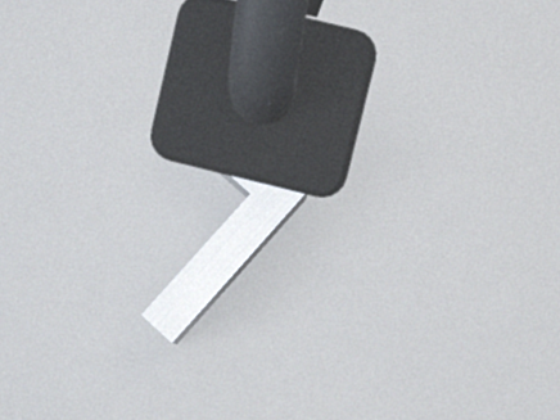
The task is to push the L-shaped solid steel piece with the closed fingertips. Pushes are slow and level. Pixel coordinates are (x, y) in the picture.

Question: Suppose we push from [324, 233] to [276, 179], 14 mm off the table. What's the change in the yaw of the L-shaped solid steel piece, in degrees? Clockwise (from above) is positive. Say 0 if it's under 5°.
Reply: -21
